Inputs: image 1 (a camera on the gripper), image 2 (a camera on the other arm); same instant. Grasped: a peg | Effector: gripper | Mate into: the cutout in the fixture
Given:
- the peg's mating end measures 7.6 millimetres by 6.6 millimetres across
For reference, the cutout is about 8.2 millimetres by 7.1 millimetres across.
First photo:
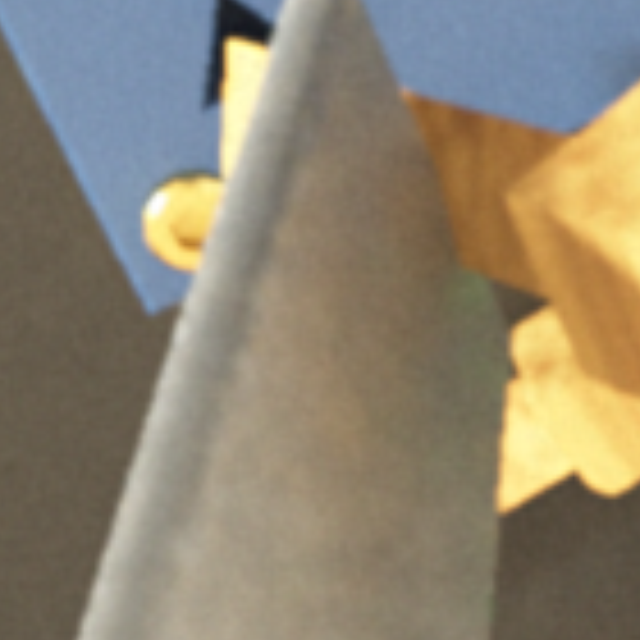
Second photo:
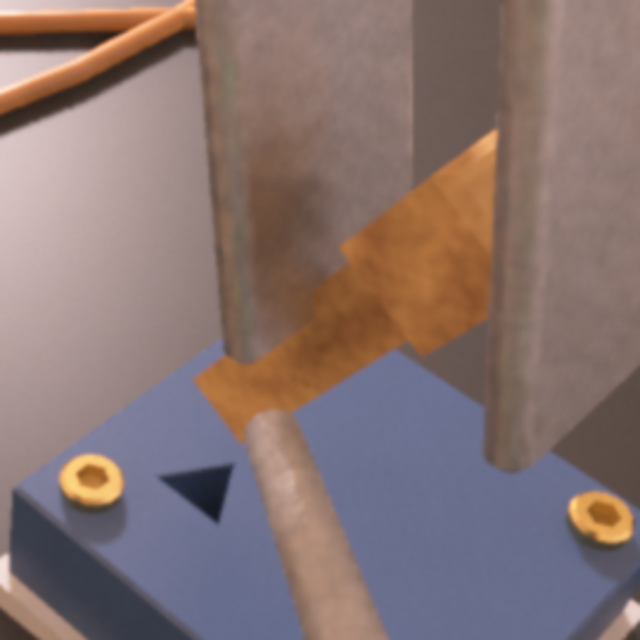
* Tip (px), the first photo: (260, 107)
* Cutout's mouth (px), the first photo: (249, 53)
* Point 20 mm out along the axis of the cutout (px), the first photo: (289, 197)
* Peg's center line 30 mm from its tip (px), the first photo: (624, 221)
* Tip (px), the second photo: (231, 400)
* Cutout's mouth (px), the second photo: (203, 487)
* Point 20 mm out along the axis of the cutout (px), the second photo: (232, 345)
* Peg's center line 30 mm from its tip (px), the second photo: (420, 271)
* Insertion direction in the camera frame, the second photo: [-0.06, 0.68, 0.73]
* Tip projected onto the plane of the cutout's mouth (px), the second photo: (214, 479)
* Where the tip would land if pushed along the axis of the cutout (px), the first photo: (239, 29)
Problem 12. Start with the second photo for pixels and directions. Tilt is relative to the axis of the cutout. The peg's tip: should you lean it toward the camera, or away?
toward
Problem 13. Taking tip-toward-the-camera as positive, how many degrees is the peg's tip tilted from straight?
-17 degrees
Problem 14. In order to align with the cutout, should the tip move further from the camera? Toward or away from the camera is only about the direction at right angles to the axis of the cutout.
No
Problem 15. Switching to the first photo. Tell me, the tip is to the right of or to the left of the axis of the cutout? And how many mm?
Left, 0.2 mm
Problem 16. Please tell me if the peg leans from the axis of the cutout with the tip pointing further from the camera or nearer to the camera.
Further
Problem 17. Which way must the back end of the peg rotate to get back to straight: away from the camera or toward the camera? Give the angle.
Away from the camera, 4°
